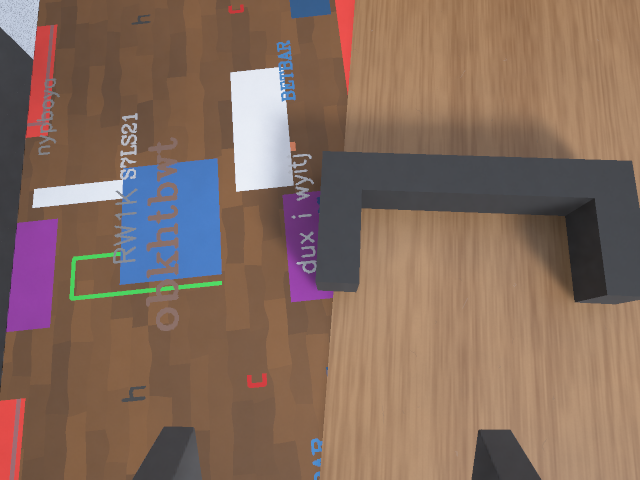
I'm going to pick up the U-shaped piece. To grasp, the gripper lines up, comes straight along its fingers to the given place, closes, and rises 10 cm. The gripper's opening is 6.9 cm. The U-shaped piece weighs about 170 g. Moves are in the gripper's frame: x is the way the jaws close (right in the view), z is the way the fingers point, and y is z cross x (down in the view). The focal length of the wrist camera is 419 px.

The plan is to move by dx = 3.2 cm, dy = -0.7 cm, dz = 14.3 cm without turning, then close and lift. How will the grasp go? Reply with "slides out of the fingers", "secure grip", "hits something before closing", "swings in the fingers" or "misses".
hits something before closing

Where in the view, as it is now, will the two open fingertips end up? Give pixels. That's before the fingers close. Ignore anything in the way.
[328, 243] and [451, 242]

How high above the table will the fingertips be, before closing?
1.5 cm

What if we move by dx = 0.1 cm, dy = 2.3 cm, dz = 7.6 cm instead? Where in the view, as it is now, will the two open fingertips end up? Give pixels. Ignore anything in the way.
[259, 359] and [415, 359]

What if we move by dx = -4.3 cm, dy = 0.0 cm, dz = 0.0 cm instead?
[35, 459] and [302, 462]

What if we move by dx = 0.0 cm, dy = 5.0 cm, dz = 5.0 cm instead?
[250, 454] and [421, 456]

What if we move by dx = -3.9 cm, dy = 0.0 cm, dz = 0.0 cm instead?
[50, 459] and [318, 462]

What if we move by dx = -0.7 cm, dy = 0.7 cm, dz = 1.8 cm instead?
[197, 427] and [427, 429]

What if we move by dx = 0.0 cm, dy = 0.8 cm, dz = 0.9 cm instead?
[212, 456] and [460, 458]
